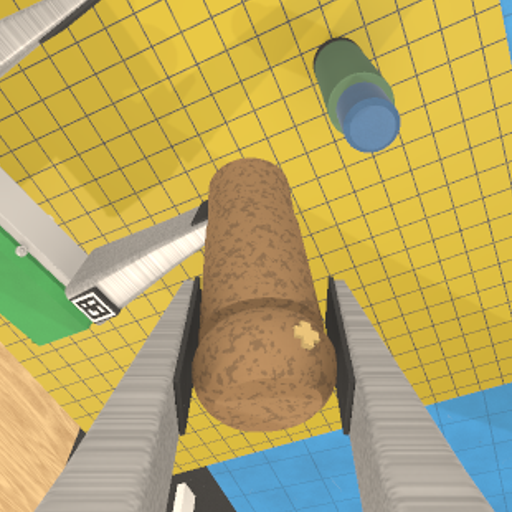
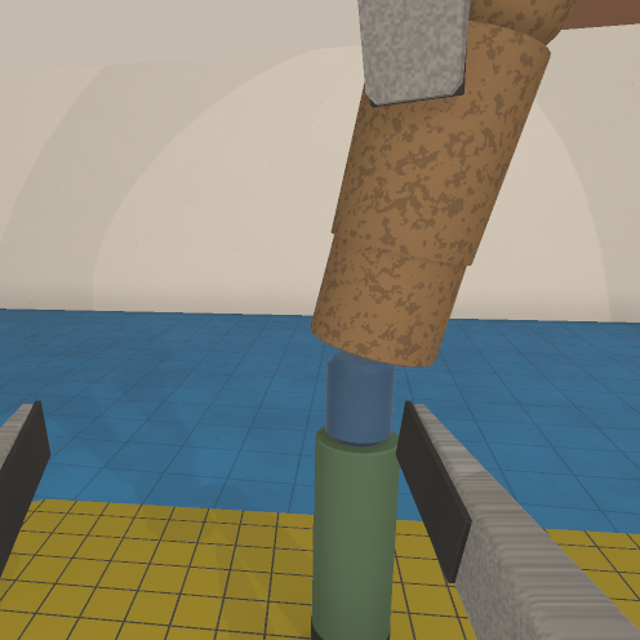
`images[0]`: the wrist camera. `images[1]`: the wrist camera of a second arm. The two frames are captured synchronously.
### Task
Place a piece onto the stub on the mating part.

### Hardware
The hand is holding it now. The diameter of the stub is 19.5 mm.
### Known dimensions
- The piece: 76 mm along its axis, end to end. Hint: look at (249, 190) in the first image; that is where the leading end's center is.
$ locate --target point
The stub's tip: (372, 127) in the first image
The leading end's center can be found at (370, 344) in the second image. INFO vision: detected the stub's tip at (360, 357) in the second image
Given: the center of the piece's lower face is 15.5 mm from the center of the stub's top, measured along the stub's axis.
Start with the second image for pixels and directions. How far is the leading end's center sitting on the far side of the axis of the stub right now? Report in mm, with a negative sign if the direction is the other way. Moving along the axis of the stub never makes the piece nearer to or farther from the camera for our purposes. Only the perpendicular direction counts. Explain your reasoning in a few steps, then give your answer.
The second image: leading end at (370, 344), stub at (360, 357)
The first image: leading end at (249, 190), stub at (372, 127)
Let g be the gap along the axis, d the offset away from the second image's camera, and s the offset to the right in the second image
s ≈ 2.2 mm
In the second image it looks 2.9 mm out along the axis: 0.96 g + 0.27 d = 2.9
In the first image it looks -43.8 mm across the axis (right is positive): 0.97 d - 0.24 s = -43.8
Solving: g = 15.6 mm, d = -44.6 mm
So: -44.6

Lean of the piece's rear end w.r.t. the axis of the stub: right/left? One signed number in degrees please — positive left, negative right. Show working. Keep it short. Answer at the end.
Leading end at (370, 344)
30 mm back along its center line: (413, 201)
If it were straight, that would be at (377, 197)
The difference has a component of 36.3 px right
At about 5.27 px/mm, that's 36.3 / 5.27 = 6.9 mm
Its rear end leans asin(6.9 / 30) = 13° that way, so its leading end points left
So: -13
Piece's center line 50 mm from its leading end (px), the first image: (259, 311)
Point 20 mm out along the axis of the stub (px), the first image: (384, 149)
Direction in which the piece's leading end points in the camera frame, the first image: [-0.08, -0.68, 0.73]
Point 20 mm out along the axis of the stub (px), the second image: (363, 289)
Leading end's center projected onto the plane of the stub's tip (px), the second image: (367, 412)
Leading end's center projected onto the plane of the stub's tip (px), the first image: (250, 171)

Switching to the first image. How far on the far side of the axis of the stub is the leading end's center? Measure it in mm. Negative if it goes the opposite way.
+6.9

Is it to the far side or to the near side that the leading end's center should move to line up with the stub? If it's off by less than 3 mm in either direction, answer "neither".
Near side
